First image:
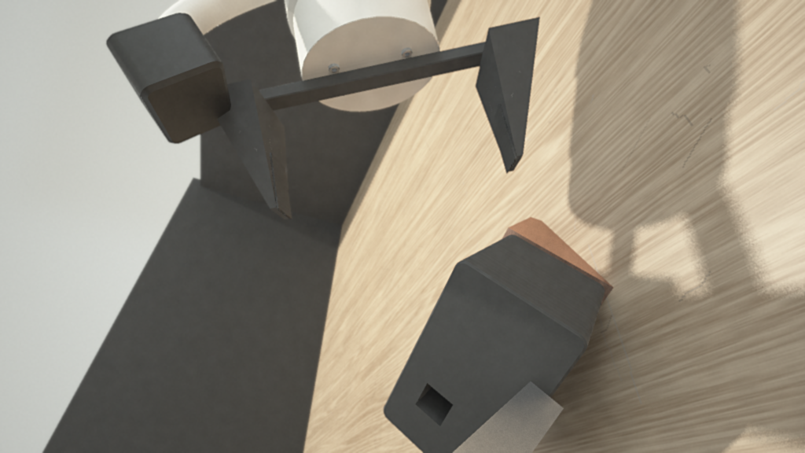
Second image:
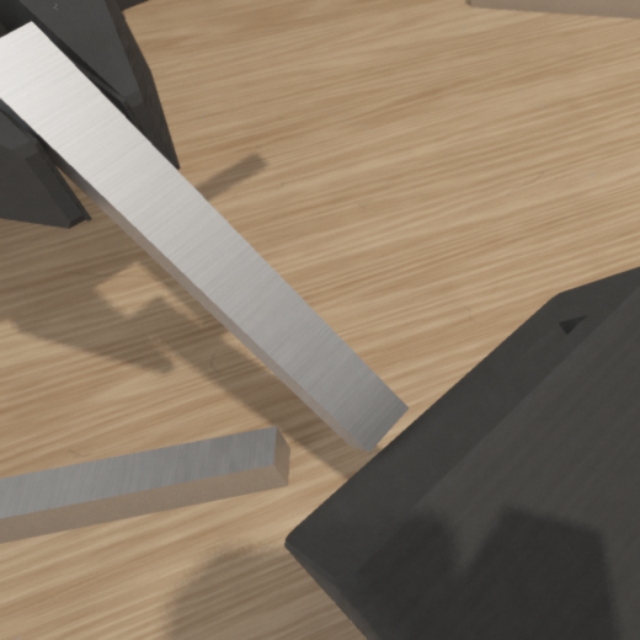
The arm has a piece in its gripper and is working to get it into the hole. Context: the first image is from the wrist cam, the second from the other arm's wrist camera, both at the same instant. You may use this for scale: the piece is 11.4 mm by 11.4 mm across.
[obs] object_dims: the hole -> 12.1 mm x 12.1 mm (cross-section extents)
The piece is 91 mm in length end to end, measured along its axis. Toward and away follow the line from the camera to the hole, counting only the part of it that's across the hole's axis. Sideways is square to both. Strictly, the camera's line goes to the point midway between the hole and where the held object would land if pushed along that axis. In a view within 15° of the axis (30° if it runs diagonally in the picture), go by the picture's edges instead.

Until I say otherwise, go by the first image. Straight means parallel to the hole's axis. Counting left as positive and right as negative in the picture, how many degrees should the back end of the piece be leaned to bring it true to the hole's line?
-8°
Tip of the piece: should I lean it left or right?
Left.
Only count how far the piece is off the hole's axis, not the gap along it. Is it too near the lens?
Yes
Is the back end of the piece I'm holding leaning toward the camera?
Yes.
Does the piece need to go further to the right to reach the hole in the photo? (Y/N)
N
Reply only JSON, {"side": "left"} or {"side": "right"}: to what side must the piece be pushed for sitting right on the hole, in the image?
{"side": "left"}
